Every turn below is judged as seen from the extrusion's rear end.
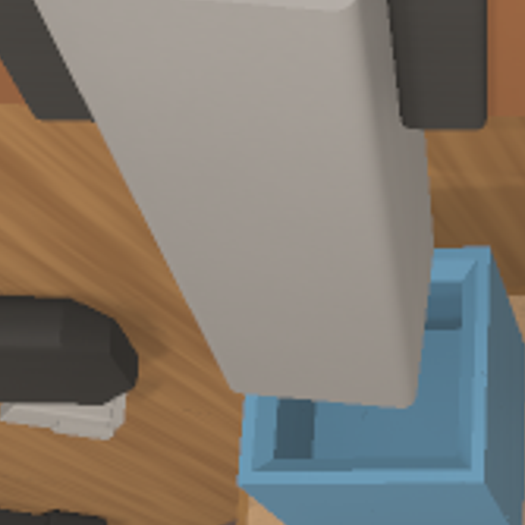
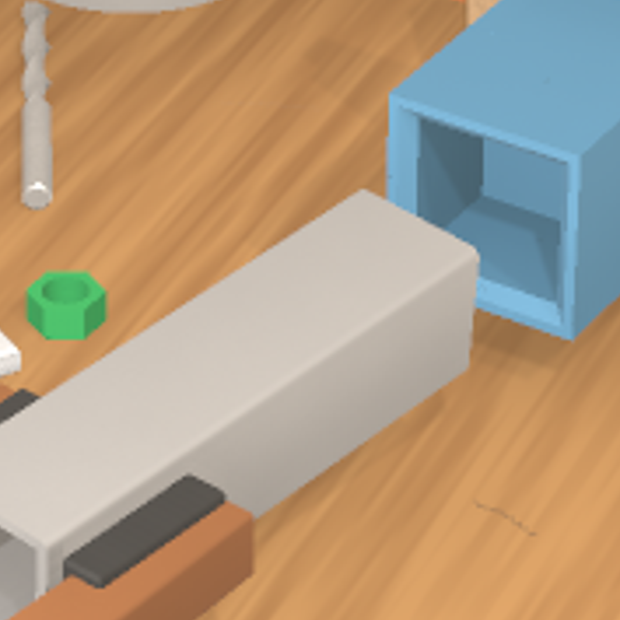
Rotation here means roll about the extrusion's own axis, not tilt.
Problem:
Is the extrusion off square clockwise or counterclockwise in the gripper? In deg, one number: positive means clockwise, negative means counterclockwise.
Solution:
4
